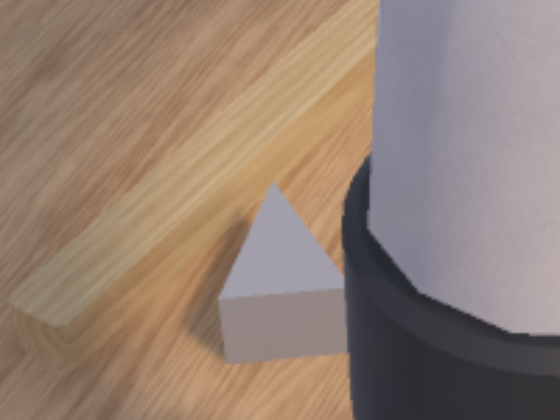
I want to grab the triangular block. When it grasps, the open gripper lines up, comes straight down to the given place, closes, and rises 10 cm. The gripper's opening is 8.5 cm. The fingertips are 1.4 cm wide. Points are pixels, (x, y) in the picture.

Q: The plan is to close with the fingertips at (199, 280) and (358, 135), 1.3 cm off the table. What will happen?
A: It slips out as the fingers close.
